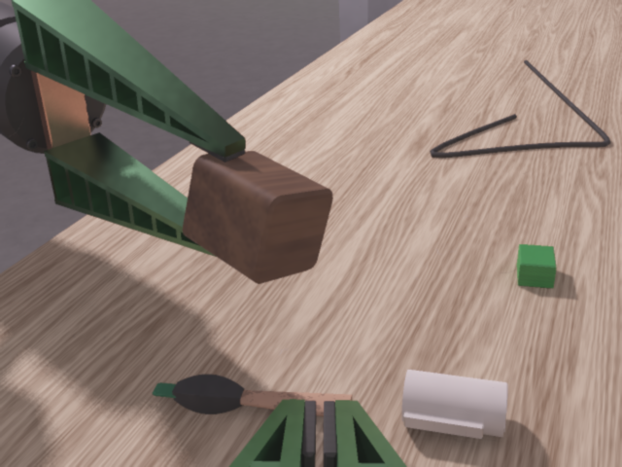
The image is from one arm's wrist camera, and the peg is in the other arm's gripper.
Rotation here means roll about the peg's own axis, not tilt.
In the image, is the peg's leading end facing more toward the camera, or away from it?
toward
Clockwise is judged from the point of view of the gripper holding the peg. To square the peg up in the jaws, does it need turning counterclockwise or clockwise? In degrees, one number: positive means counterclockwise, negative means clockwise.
-16
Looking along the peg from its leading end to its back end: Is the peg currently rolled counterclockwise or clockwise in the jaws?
clockwise
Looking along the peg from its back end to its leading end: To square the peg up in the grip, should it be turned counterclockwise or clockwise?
clockwise
